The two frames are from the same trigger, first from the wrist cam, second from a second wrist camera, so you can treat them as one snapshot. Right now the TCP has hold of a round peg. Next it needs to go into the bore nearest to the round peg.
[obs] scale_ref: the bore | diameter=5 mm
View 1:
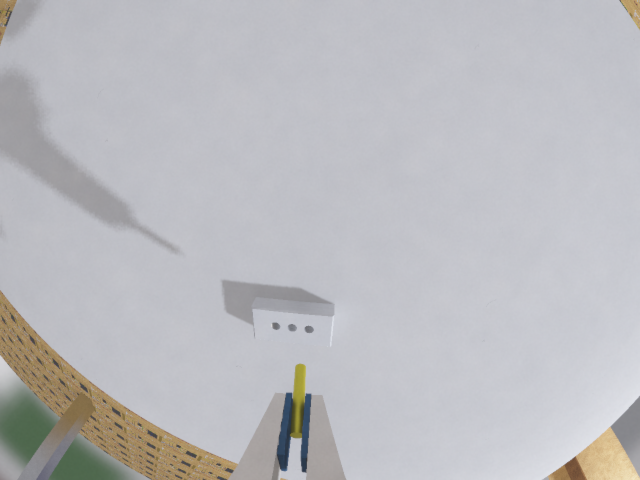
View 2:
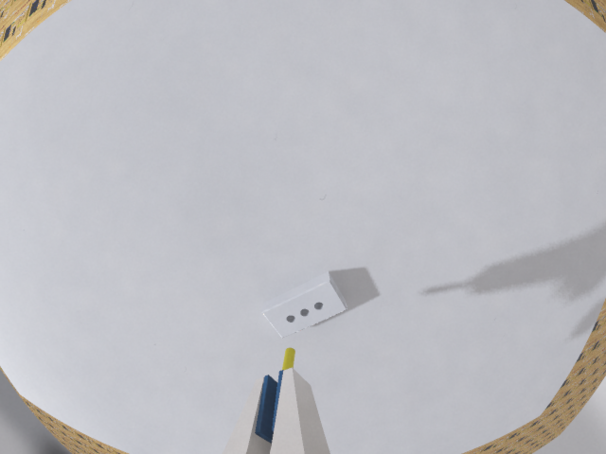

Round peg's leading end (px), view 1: (300, 367)
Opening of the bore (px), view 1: (309, 329)
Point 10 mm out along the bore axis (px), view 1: (306, 342)
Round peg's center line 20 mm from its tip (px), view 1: (298, 404)
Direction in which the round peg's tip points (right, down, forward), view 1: [-0.01, -0.35, 0.94]
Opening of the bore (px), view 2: (290, 318)
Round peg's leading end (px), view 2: (290, 351)
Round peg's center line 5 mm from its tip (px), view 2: (289, 358)
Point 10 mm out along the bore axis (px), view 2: (290, 330)
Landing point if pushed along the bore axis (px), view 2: (292, 318)
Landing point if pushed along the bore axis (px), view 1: (307, 329)

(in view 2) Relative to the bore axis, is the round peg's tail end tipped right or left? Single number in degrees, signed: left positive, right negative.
4

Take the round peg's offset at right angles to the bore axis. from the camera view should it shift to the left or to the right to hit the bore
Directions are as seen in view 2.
to the left
